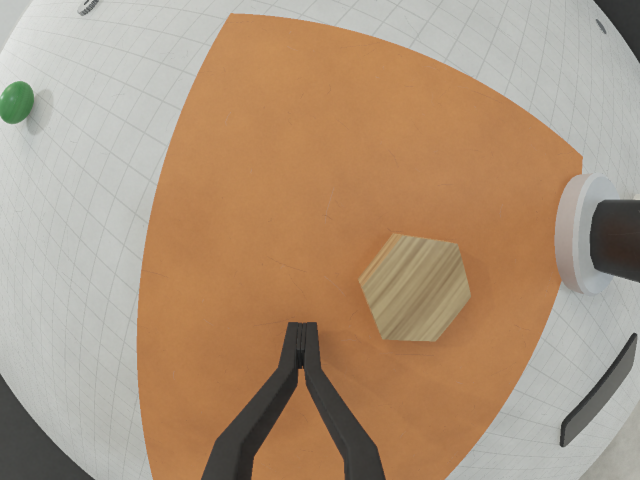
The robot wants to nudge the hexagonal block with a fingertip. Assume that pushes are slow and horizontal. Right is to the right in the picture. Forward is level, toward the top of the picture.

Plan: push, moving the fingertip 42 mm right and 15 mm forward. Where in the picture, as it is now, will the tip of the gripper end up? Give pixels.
(389, 303)

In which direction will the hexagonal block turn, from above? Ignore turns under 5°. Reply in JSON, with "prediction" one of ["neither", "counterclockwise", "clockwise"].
{"prediction": "neither"}

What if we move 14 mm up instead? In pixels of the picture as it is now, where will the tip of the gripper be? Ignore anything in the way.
(301, 345)

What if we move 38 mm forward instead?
(302, 259)

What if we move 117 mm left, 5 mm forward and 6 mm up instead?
(112, 309)
